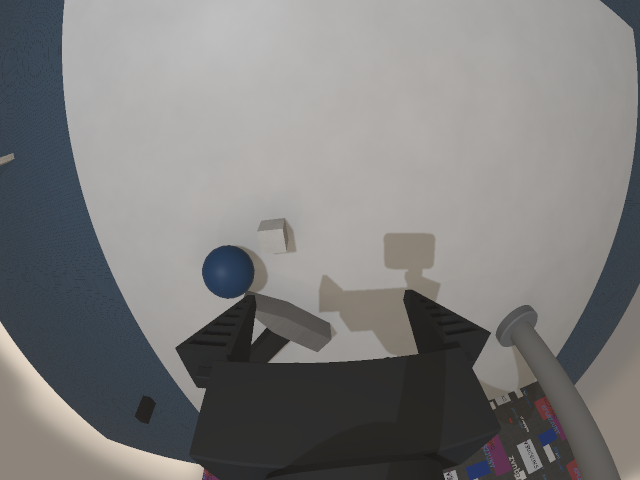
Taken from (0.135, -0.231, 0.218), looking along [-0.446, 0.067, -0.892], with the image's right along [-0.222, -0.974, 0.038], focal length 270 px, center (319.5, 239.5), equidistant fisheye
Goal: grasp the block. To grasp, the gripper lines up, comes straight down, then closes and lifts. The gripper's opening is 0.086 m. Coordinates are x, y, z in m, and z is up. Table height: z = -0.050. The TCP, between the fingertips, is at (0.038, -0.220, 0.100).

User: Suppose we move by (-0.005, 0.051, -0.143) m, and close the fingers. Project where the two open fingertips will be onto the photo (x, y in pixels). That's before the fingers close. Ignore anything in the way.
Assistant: (235, 226) and (315, 224)

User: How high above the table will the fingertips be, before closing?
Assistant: 0.007 m

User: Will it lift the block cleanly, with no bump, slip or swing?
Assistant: Yes

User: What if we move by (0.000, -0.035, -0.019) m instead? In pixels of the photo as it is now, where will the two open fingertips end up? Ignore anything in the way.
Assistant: (315, 270) and (445, 264)

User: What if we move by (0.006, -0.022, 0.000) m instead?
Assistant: (288, 284) and (438, 277)

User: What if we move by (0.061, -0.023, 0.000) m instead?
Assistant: (258, 187) and (438, 187)

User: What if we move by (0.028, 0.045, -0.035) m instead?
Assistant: (190, 245) and (316, 242)

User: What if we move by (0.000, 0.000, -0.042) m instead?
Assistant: (265, 262) and (386, 258)

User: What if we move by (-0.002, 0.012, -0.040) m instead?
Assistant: (250, 269) and (372, 265)

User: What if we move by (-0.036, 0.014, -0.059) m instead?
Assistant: (266, 290) and (369, 287)
